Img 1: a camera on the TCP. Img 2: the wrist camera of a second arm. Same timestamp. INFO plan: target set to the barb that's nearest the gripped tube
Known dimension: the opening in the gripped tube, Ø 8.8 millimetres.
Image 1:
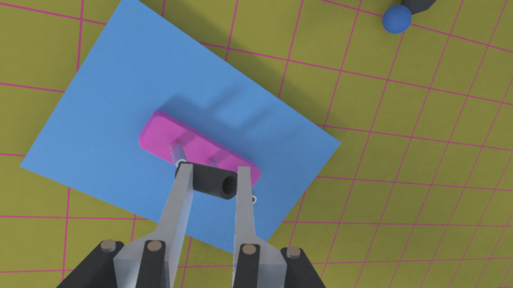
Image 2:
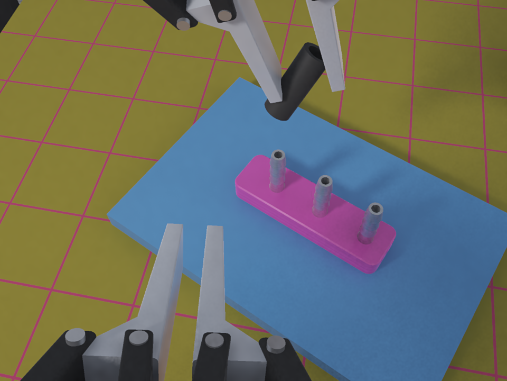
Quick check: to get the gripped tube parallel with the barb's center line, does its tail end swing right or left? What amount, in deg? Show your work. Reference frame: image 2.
Leading end at (276, 110)
30 mm back along its center line: (313, 59)
If it were straight, that would be at (278, 61)
The difference has a component of 35.1 px right
At about 2.43 px/mm, that's 35.1 / 2.43 = 14.4 mm
Its tail end leans asin(14.4 / 30) = 29° that way, so its leading end points left
So: left, 29 degrees
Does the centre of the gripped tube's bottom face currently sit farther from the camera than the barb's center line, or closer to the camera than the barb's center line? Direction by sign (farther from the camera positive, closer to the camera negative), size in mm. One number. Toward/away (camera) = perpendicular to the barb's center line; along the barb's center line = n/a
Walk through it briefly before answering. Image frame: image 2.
Image 2: leading end at (276, 110), barb at (278, 154)
Image 1: leading end at (185, 174), barb at (181, 164)
Let g be the gap along the axis, d the offset away from image 2's camera, and s the offset to the right in image 2
s ≈ -1.5 mm
In image 2 it looks 19.9 mm out along the axis: 0.59 g + 0.81 d = 19.9
In image 1 it looks 5.4 mm out along the axis: 0.44 g - 0.86 d + 0.24 s = 5.4
Solving: g = 25.2 mm, d = 6.2 mm
So: 6.2
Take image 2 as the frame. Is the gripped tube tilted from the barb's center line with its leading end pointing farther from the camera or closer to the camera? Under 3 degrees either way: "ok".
closer
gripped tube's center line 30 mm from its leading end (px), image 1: (224, 184)
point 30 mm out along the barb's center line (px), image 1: (189, 188)
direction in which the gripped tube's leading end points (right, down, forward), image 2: [-0.48, 0.62, 0.63]
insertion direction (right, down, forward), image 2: [0.02, 0.53, 0.85]
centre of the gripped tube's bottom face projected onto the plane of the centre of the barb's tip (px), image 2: (275, 144)
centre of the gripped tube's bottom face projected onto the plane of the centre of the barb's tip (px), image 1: (179, 154)
